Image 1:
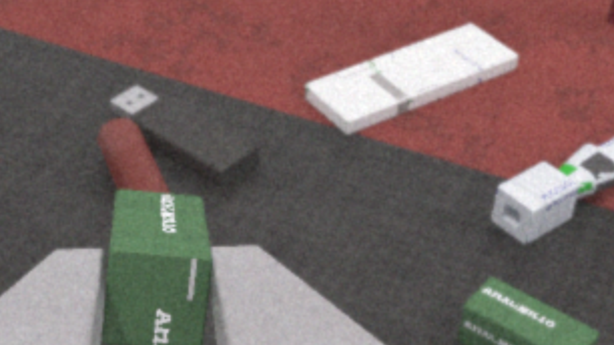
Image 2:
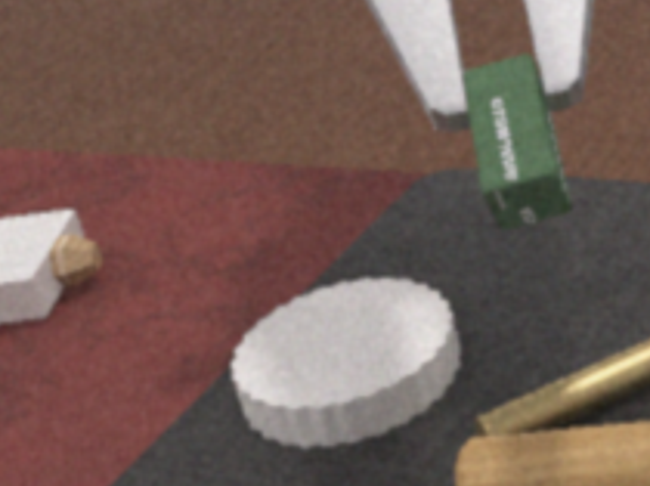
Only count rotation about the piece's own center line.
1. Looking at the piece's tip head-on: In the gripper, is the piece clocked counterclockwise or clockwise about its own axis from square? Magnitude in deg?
7 degrees counterclockwise

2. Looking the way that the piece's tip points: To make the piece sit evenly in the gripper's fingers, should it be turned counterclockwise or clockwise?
Counterclockwise

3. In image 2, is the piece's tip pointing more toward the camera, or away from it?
Toward

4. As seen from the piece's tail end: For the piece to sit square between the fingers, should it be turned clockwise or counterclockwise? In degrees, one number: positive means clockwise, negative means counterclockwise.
-7
